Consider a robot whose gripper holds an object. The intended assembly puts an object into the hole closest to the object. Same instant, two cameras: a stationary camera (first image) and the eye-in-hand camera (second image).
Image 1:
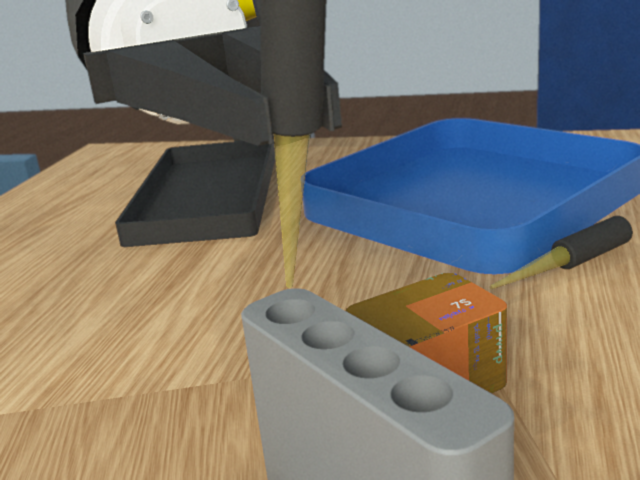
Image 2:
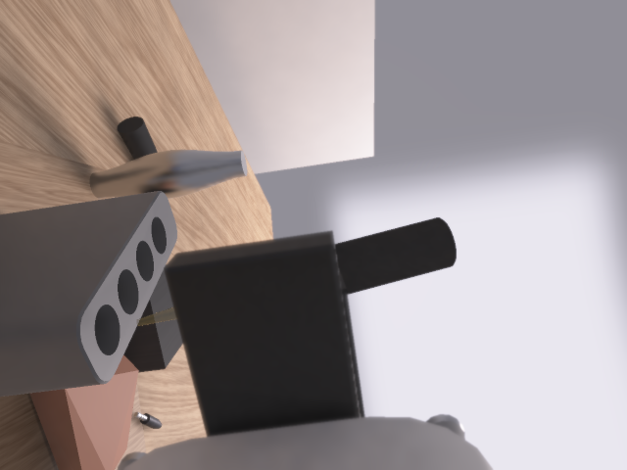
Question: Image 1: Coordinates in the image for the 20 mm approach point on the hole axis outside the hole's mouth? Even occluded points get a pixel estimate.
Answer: (283, 255)

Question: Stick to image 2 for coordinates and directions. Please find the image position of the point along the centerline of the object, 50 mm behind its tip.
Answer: (288, 283)

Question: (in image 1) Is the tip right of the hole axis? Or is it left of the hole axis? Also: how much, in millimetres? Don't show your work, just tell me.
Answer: Right, 0.8 mm

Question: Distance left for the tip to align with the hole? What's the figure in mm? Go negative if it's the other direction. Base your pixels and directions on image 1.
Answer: 0.8

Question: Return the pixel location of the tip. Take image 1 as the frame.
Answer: (289, 286)

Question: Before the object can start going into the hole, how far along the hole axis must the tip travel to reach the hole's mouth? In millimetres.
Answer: 9.6 mm

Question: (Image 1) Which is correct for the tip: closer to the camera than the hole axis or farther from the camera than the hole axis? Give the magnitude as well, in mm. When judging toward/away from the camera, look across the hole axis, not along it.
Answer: Closer, 0.9 mm

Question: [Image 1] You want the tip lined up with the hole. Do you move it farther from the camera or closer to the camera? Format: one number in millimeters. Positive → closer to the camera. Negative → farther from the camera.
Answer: -0.9

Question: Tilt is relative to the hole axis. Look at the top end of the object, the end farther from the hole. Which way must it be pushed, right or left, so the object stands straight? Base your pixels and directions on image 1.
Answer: Left

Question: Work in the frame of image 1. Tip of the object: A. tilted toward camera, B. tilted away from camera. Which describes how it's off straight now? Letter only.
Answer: B

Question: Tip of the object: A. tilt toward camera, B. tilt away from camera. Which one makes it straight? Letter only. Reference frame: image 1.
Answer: A

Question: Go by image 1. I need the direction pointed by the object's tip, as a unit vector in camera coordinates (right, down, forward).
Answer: [-0.03, 0.86, 0.51]

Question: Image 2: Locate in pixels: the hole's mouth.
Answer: (108, 329)

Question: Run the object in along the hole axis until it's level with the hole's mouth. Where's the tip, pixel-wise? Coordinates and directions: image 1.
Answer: (292, 312)

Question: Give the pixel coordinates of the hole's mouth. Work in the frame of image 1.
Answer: (290, 311)

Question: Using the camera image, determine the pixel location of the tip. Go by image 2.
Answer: (137, 322)

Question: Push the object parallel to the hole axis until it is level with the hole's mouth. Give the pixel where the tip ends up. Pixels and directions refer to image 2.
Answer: (109, 326)

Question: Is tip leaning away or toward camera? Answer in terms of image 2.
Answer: toward

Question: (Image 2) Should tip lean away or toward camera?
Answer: away
